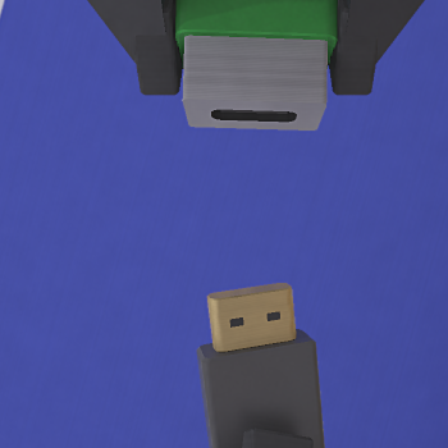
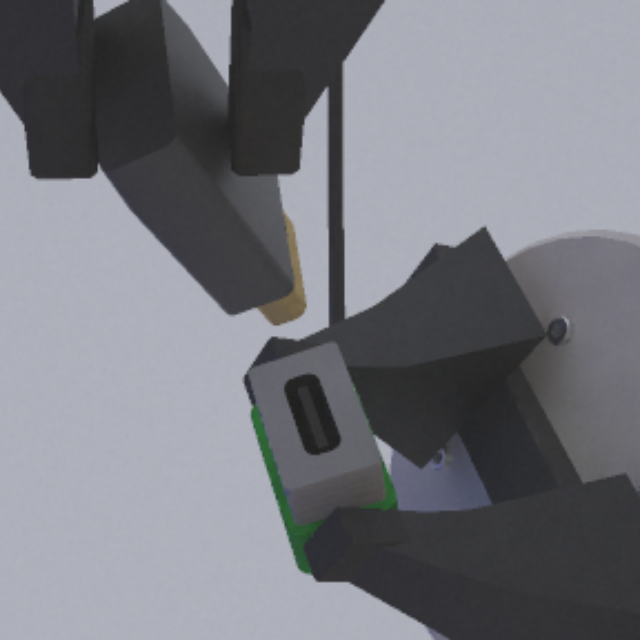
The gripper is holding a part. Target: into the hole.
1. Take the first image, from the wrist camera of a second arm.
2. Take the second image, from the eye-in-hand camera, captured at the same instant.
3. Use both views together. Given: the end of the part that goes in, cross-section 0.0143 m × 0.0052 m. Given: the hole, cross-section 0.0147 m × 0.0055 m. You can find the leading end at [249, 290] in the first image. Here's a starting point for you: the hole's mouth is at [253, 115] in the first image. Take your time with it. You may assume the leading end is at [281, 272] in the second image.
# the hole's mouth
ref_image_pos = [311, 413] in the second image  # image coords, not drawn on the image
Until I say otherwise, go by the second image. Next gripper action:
Tilt the part's tail end 15 degrees to the right and 10 degrees further from the camera, pivoting on its leading end. Roll it 10 degrees anticlockwise, as seen from its tail end. Then guide it straight in.

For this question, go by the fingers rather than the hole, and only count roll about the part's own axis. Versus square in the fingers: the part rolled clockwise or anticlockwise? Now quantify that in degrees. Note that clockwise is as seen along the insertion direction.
5 degrees anticlockwise
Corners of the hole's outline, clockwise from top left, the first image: [210, 109], [298, 111], [295, 122], [211, 119]
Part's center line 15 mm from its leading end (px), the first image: [258, 373]
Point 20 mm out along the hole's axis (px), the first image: [251, 231]
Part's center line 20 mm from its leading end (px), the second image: [213, 185]
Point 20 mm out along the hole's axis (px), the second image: [292, 325]
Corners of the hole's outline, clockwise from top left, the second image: [280, 381], [316, 370], [344, 446], [307, 458]
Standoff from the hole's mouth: 30.0 mm
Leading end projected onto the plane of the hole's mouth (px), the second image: [311, 412]
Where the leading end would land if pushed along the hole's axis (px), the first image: [253, 115]

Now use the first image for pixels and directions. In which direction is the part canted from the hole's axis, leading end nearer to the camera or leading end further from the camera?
Nearer

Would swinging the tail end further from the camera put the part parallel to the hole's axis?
No
